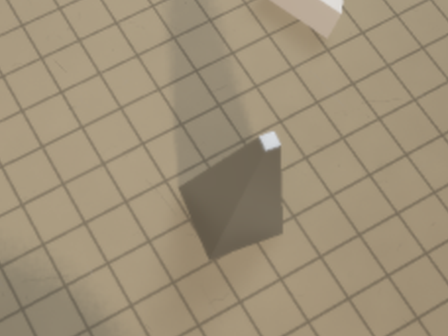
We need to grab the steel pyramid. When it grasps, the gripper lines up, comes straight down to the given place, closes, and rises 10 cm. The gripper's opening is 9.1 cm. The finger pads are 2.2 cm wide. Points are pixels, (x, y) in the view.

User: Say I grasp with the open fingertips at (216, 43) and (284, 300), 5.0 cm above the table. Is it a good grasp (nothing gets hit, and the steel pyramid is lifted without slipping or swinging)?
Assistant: Yes
